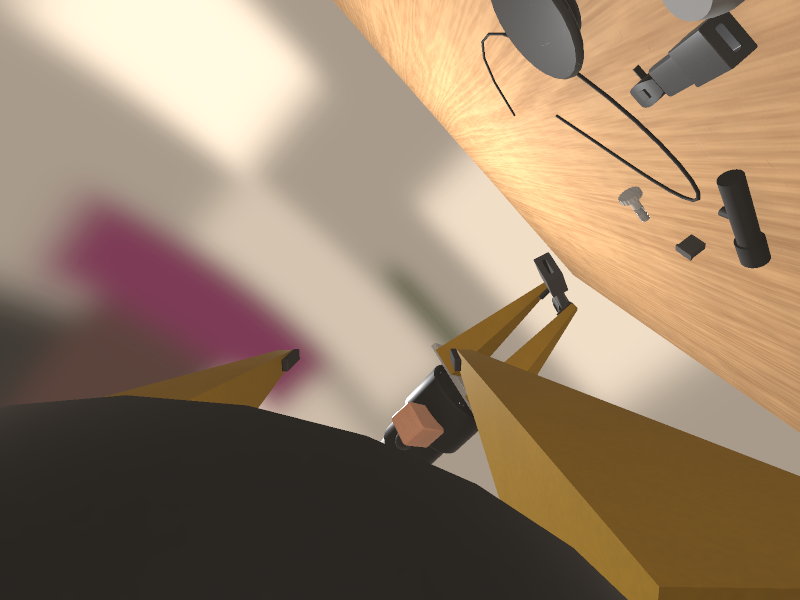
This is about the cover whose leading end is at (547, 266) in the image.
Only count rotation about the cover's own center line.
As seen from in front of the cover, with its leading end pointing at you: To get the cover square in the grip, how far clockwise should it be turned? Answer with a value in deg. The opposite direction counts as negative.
-14
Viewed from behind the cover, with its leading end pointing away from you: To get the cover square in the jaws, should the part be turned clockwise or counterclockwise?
clockwise
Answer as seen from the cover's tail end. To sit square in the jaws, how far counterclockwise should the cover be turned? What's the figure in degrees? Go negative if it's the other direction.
-14
